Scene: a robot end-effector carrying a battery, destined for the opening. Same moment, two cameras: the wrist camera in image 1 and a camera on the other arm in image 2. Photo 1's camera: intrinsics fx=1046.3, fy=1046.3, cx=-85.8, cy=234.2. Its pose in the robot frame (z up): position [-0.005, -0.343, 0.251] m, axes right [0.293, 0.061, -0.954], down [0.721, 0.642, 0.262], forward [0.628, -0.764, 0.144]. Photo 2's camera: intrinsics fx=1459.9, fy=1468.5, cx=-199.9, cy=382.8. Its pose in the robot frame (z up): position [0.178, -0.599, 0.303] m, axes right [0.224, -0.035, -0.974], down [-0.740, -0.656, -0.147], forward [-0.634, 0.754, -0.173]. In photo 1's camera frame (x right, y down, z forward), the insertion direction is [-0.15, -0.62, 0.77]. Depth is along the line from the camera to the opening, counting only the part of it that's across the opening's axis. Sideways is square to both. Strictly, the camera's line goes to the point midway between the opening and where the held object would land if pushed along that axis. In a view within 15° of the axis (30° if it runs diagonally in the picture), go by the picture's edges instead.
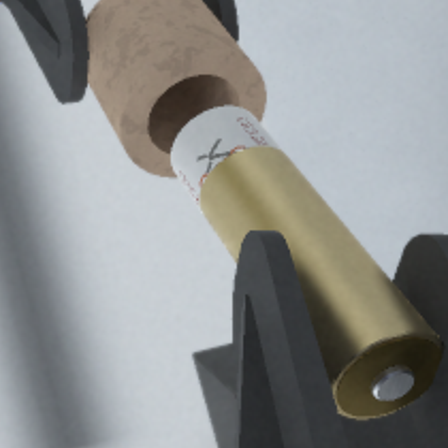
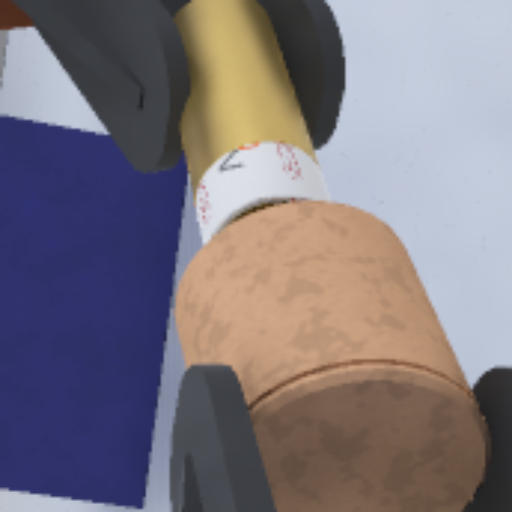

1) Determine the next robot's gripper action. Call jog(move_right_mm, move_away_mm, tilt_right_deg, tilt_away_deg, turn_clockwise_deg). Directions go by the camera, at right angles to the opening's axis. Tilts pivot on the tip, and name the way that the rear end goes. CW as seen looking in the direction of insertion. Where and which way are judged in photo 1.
jog(-0.2, 0.3, -2, -1, 0)
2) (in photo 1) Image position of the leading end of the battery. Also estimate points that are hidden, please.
[214, 144]
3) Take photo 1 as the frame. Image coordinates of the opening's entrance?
[193, 116]
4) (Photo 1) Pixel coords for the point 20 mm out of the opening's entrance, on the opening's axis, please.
[242, 189]
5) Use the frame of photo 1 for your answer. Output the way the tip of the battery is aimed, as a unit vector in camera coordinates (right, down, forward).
[-0.19, -0.61, 0.77]
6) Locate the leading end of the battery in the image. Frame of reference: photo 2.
[274, 252]
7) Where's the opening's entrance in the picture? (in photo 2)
[291, 298]
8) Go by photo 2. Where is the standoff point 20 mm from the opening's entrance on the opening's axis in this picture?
[256, 194]
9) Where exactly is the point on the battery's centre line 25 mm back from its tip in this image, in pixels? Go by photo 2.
[242, 134]
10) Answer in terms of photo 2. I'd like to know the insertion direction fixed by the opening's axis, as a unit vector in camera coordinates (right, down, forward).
[-0.05, 0.64, -0.77]
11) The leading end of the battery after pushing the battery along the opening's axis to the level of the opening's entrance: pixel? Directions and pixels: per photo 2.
[291, 301]
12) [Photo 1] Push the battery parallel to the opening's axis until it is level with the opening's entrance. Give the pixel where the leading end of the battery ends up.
[193, 114]
